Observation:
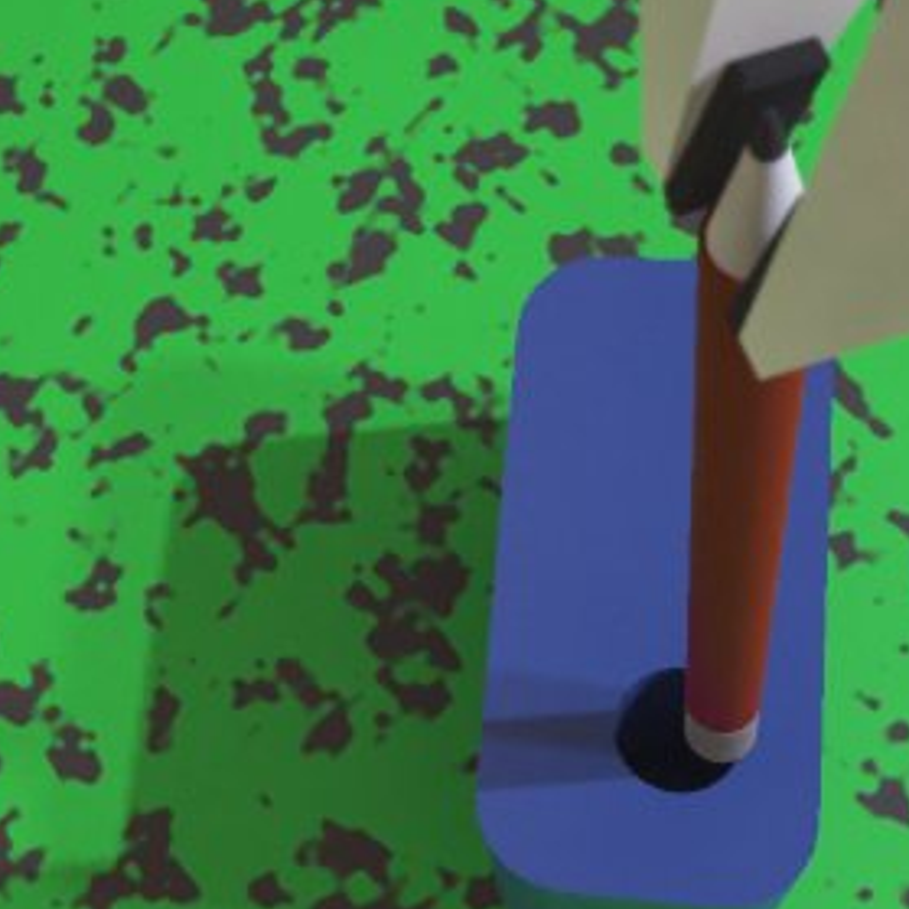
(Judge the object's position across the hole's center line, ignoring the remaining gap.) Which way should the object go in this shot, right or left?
It should go left.
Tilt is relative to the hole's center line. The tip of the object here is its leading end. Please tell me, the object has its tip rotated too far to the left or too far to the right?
Too far to the right.
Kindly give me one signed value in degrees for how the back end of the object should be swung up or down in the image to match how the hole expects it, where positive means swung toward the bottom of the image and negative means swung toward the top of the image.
+4.8°
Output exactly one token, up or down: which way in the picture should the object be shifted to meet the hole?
up
